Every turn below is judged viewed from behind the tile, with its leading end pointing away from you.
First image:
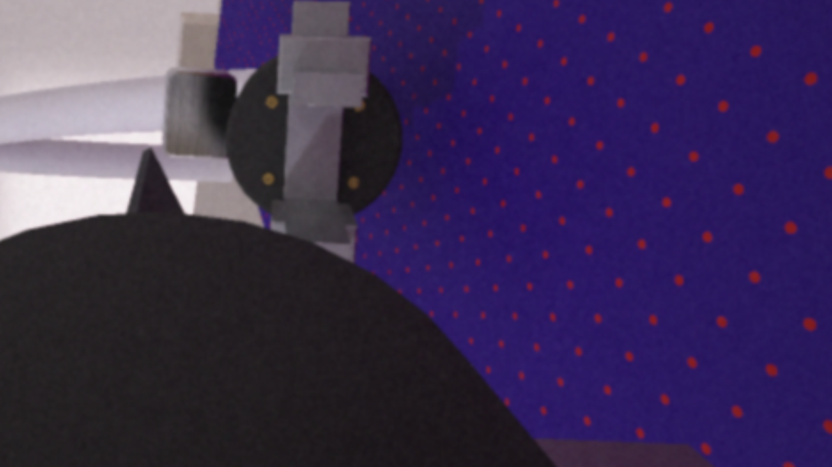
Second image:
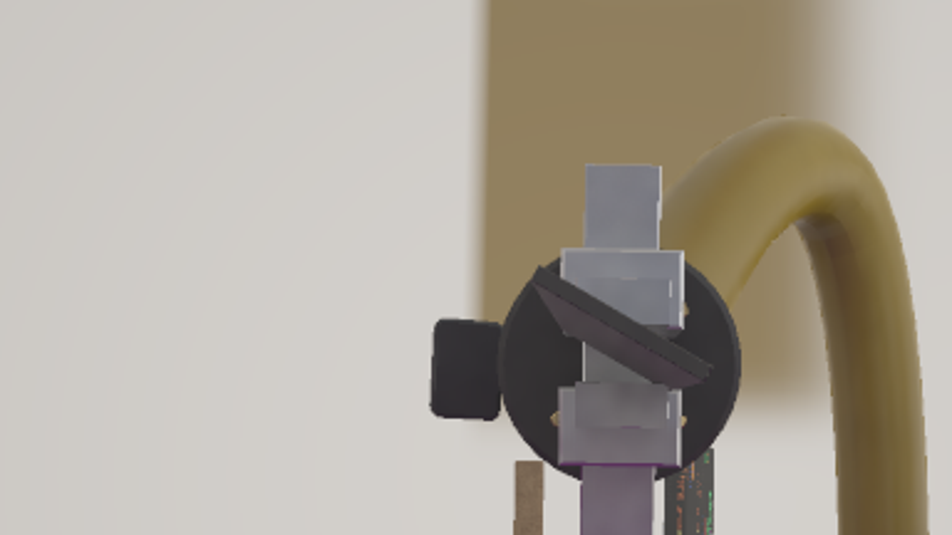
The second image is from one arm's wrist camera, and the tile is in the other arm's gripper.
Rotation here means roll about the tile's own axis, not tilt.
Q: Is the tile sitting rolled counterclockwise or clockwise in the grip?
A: Counterclockwise
